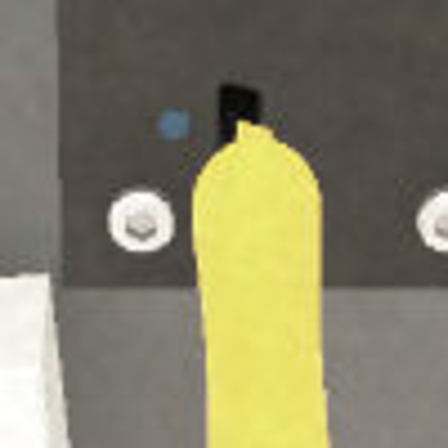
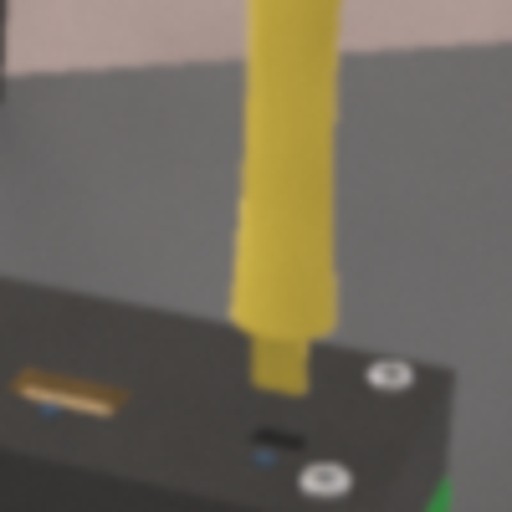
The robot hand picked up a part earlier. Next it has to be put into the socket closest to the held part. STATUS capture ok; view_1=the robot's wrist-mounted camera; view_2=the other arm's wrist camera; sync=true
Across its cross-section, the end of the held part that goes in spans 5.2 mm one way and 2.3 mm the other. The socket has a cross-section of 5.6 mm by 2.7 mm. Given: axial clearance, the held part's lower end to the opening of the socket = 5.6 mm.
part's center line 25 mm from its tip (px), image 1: (264, 366)
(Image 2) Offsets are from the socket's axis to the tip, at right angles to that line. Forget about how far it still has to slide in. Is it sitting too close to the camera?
No
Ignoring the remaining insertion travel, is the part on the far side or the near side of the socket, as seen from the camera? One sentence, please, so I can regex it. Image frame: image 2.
It is on the far side.
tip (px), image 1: (253, 156)
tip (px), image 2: (280, 384)
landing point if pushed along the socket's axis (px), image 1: (251, 117)
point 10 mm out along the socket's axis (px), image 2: (283, 349)
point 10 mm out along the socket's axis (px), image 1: (243, 194)
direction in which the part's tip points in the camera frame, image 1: [0.00, -0.31, 0.95]
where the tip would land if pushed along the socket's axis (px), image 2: (279, 433)
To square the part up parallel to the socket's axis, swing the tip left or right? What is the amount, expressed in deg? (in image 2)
0 deg
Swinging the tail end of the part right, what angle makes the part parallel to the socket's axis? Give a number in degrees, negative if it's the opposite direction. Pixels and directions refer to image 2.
0
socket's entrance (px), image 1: (240, 122)
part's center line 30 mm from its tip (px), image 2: (291, 91)
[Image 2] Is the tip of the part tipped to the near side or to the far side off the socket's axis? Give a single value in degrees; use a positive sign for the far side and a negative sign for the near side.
0
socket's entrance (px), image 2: (280, 438)
